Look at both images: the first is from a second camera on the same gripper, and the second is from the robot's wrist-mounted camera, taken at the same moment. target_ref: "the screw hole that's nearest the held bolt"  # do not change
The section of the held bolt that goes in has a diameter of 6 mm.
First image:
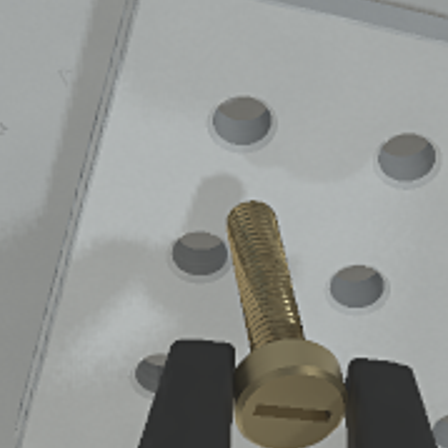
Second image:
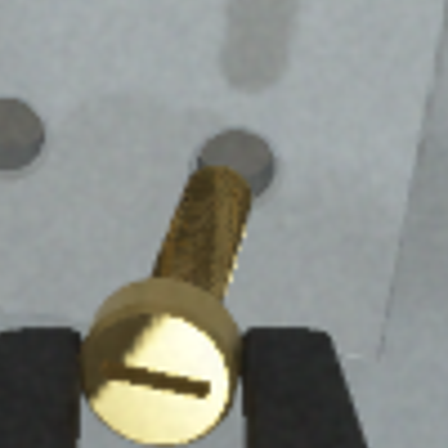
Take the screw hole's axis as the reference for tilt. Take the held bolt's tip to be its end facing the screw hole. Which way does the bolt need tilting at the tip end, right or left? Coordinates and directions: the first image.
Right
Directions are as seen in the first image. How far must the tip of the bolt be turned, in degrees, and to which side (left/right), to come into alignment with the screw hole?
8 degrees, right
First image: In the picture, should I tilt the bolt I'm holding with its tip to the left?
No
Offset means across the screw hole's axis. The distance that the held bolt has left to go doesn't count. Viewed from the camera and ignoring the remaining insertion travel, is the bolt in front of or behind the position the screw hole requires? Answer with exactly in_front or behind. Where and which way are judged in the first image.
behind
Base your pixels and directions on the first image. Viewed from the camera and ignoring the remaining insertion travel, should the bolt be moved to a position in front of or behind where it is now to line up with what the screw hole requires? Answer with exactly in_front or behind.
in_front
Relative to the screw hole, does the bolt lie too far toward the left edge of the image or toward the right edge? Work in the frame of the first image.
It lies too far toward the right edge.
